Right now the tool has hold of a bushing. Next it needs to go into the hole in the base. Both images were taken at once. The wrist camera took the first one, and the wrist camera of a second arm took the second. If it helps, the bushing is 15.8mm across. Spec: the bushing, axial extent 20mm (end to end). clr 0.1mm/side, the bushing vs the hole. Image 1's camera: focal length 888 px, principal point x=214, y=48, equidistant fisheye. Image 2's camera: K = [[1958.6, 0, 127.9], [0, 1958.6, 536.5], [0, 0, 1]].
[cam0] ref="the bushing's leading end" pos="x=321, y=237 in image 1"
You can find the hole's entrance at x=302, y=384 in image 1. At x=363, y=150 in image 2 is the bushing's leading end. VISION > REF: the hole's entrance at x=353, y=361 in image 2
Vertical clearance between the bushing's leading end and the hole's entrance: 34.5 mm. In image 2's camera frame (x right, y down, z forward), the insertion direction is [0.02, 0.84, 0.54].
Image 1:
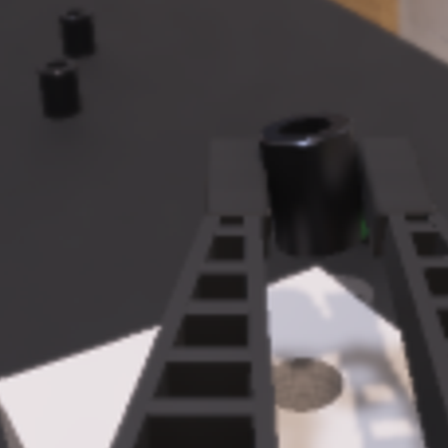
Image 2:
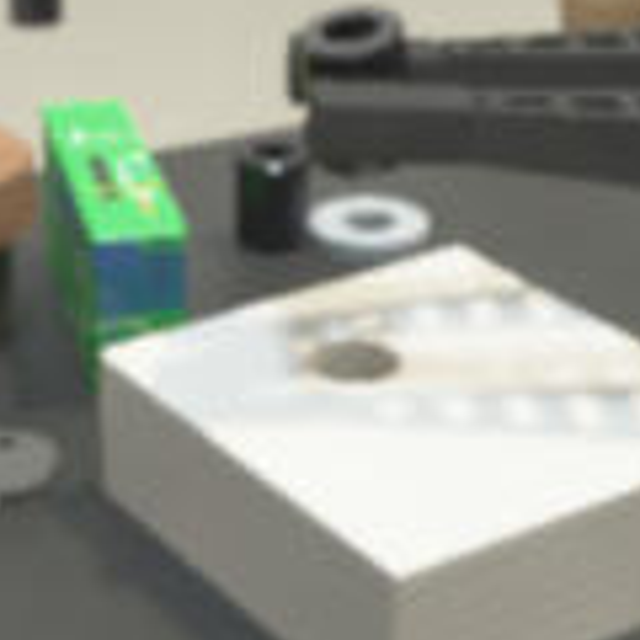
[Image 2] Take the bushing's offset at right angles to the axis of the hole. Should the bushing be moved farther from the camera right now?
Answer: No

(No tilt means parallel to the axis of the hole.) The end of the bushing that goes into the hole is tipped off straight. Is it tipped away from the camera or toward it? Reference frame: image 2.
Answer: away

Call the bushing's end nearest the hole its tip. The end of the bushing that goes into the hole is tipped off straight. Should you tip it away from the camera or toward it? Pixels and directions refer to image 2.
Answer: toward

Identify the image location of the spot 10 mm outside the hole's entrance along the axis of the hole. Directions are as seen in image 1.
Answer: x=302, y=345

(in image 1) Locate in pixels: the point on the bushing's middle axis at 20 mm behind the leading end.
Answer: x=305, y=128

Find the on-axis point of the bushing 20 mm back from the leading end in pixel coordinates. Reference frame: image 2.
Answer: x=350, y=30

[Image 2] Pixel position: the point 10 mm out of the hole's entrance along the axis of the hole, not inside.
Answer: x=356, y=305

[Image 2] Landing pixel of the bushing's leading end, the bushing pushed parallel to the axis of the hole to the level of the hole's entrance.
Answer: x=354, y=352

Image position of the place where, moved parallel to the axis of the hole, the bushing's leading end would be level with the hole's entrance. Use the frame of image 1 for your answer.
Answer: x=319, y=384

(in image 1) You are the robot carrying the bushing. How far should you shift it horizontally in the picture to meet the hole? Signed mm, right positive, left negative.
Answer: -3.3 mm

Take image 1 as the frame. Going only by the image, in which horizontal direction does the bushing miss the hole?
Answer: Rightward
